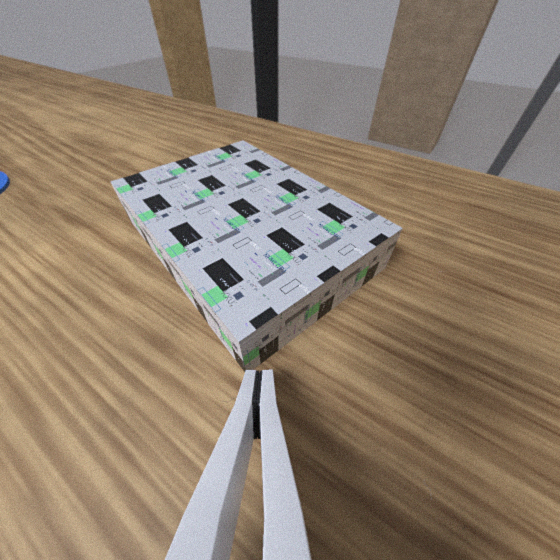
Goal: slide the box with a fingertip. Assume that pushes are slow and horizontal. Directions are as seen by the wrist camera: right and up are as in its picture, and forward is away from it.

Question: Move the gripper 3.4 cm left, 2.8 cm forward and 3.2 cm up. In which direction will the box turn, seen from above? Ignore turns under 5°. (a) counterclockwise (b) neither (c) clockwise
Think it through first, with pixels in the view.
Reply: The push goes from (259, 387) to (211, 320).
In the view, it goes mostly up.
The center of mass is at (244, 224). Projected to the push's height, it's at (245, 231).
The push's line passes left of the center of mass.
Pushing up, left of the center of mass, turns it clockwise.
Answer: c

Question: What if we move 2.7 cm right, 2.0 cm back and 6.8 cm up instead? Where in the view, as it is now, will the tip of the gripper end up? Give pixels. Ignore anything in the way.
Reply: (313, 261)

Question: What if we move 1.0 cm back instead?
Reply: (257, 395)

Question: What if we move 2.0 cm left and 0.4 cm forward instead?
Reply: (224, 383)
